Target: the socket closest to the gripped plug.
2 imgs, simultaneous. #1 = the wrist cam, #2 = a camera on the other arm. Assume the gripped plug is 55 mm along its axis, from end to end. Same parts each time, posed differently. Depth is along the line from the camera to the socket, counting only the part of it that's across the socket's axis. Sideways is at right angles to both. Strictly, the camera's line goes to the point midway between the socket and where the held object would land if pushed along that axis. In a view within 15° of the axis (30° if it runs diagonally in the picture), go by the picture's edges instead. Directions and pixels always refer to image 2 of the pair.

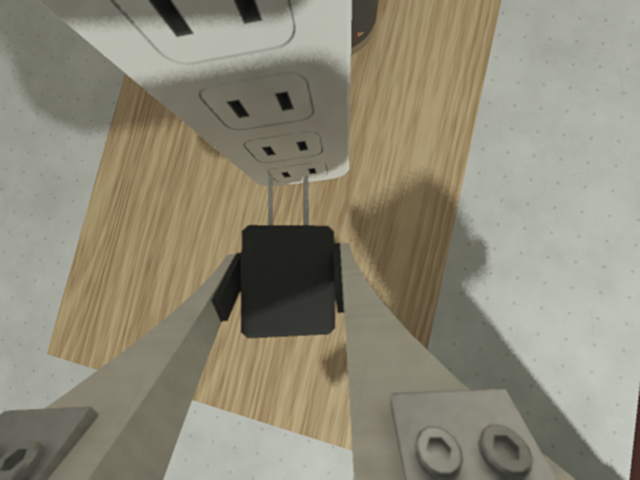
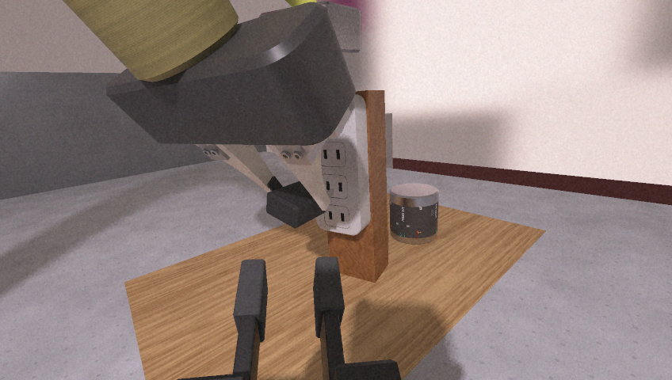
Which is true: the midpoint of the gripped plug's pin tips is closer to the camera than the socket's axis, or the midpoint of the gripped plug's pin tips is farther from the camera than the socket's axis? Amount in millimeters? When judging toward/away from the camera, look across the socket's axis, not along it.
0 mm
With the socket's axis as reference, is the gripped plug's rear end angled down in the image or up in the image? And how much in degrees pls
up, 3°
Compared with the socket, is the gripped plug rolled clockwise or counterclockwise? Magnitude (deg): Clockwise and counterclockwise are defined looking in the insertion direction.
clockwise, 14°
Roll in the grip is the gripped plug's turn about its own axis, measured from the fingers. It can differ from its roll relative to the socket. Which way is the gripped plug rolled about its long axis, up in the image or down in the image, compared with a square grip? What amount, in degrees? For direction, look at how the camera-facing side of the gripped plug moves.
down, 14°
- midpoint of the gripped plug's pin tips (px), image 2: [327, 189]
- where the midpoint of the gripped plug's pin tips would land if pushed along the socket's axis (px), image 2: [334, 185]

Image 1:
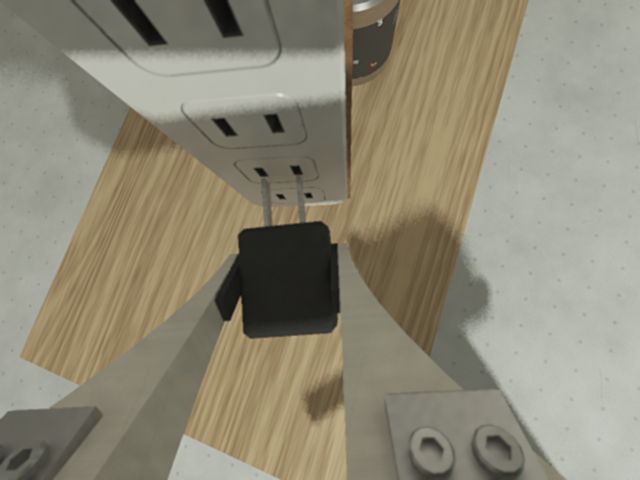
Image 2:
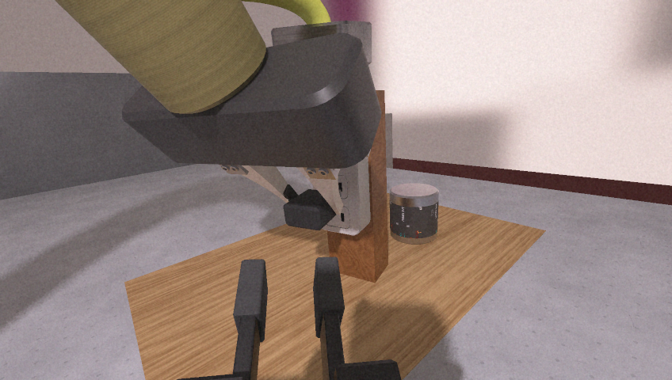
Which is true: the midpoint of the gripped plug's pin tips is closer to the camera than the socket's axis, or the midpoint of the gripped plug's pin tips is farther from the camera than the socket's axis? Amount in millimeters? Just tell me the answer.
farther, 3 mm
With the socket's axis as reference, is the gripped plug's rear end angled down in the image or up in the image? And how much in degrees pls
down, 4°
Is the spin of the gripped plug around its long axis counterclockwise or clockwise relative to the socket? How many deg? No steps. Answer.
clockwise, 1°
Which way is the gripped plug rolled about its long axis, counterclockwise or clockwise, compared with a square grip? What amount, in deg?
clockwise, 1°
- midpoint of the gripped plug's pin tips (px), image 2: [334, 192]
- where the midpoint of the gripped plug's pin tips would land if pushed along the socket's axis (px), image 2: [334, 191]
